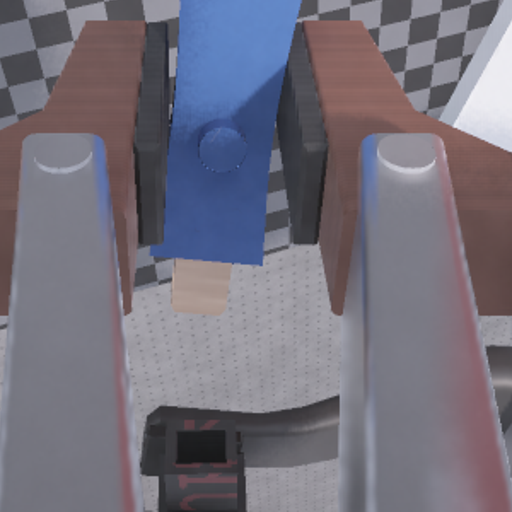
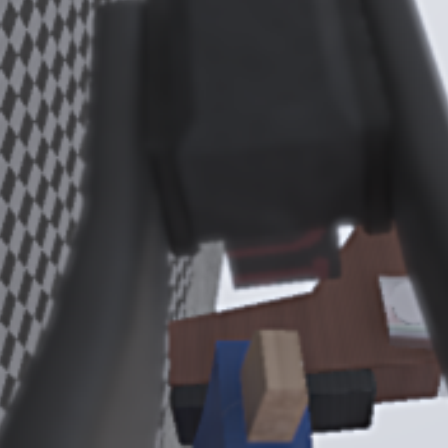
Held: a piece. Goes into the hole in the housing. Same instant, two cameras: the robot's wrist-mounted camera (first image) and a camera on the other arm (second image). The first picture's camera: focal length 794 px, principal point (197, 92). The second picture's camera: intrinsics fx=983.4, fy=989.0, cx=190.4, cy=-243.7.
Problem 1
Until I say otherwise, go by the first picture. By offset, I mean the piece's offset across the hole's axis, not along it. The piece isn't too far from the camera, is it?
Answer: Yes, it is.

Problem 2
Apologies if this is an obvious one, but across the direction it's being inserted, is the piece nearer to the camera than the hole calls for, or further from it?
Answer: further

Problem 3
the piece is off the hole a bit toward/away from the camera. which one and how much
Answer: away, 1 mm

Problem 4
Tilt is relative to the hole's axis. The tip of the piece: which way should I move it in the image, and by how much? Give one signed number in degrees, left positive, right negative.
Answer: -8°

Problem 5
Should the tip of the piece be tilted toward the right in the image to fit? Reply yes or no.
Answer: yes

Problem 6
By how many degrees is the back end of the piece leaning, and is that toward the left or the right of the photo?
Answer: 8°, toward the right.

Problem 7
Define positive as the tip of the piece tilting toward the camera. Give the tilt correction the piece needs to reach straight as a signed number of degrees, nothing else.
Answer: -16

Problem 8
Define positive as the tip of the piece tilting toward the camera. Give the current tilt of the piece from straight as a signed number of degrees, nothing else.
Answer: 16
